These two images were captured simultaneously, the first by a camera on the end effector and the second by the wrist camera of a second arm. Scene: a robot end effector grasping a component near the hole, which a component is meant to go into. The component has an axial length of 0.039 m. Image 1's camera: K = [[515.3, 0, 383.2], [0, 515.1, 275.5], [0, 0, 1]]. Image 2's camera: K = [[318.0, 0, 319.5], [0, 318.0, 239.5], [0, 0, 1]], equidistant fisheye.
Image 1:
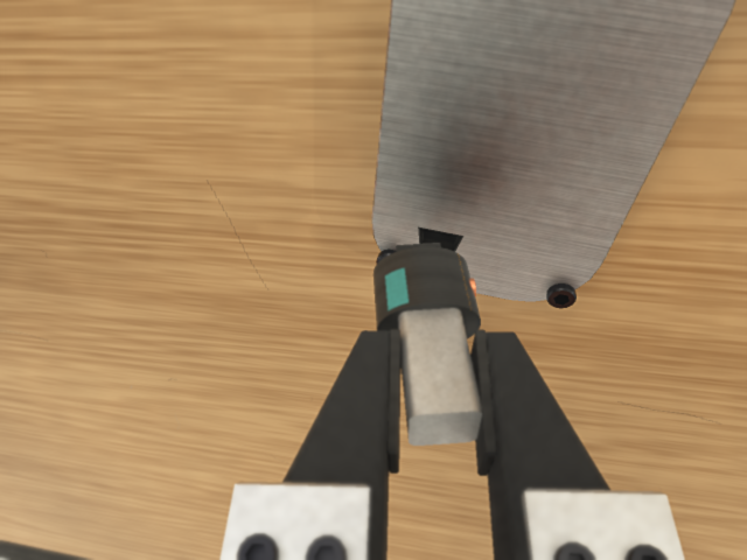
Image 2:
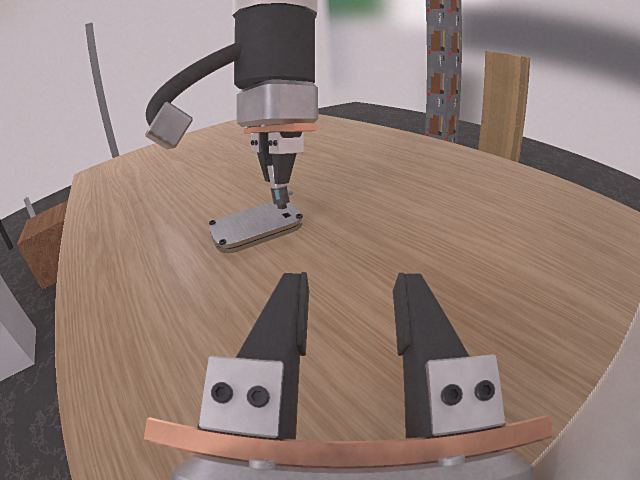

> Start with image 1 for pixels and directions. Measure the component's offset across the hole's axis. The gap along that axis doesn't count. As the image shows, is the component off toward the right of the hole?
No
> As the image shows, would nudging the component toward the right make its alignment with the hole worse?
No
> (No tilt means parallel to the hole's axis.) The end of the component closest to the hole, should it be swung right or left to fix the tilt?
It should be swung right.
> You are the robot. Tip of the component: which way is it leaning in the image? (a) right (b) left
b
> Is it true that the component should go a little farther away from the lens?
Yes
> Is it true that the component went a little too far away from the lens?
No
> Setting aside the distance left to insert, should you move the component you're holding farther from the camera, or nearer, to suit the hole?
Farther
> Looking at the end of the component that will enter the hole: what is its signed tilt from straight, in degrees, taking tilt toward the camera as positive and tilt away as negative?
2°
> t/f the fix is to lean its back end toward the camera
true
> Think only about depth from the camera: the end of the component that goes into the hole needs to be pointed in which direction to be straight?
Away from the camera
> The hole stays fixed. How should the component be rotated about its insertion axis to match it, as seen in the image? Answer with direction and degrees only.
clockwise 6 degrees
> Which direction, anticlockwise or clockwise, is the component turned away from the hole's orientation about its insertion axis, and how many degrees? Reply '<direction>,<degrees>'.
anticlockwise,6
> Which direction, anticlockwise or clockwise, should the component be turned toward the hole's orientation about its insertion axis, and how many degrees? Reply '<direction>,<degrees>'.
clockwise,6
